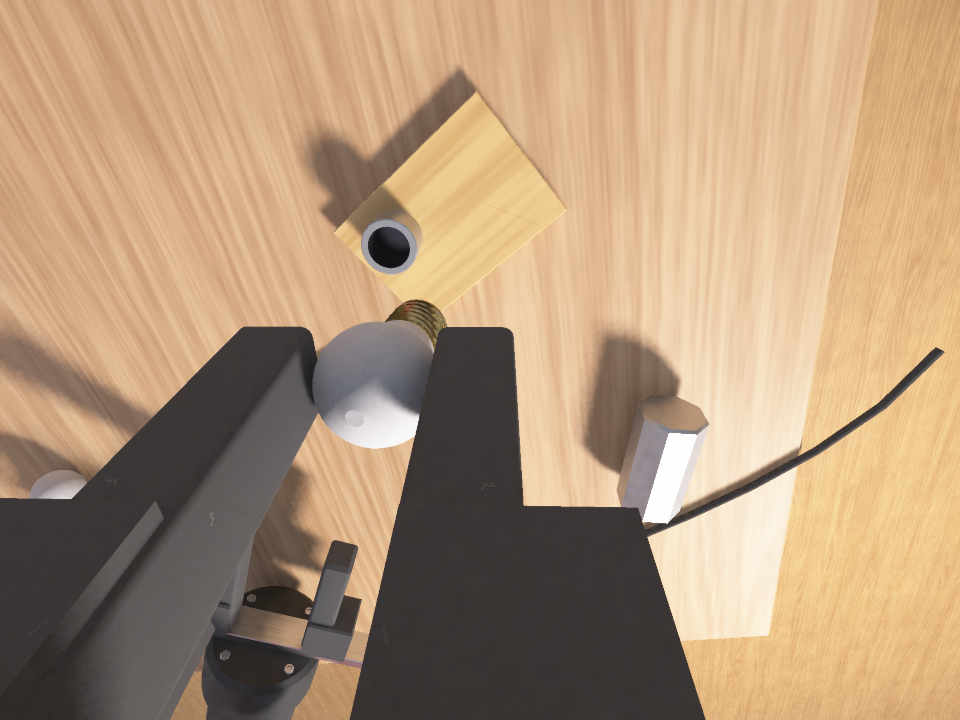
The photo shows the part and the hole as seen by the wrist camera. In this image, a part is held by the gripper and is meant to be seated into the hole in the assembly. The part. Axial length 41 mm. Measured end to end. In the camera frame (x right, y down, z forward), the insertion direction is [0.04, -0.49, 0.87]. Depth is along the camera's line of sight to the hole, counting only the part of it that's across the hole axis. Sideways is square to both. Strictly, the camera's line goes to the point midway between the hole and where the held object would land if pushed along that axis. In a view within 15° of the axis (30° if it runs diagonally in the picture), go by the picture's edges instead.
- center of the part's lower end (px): [420, 325]
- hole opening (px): [388, 247]
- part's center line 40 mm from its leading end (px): [356, 415]
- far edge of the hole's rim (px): [380, 265]
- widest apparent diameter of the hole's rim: 44 px
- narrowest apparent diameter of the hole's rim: 39 px
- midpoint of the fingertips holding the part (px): [381, 363]
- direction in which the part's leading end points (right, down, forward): [0.17, -0.45, 0.88]
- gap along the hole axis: 70.8 mm
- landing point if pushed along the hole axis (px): [447, 241]
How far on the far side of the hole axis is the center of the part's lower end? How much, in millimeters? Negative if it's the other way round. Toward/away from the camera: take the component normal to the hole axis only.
-12.9
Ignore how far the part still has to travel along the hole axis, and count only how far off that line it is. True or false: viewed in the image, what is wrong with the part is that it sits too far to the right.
True
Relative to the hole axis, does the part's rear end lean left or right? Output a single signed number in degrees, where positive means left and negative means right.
8
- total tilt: 8°
